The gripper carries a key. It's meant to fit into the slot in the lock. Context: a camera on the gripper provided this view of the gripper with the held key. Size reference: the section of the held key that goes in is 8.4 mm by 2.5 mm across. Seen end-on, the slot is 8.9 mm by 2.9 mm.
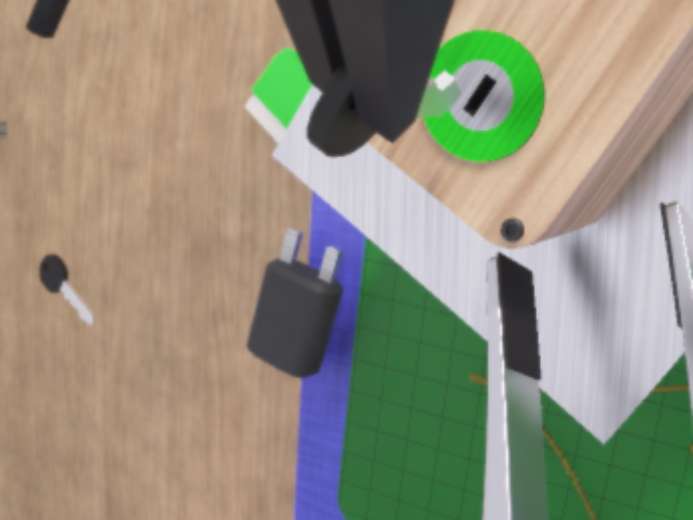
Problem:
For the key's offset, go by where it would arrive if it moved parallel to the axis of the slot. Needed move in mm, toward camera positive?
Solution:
1.2 mm
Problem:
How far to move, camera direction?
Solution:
1.2 mm toward the camera.
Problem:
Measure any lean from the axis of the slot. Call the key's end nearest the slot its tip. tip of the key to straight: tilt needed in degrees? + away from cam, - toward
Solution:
-6°
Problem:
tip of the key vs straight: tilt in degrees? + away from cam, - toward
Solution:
+6°
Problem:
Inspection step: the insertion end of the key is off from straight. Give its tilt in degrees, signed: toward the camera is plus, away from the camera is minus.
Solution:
-6°
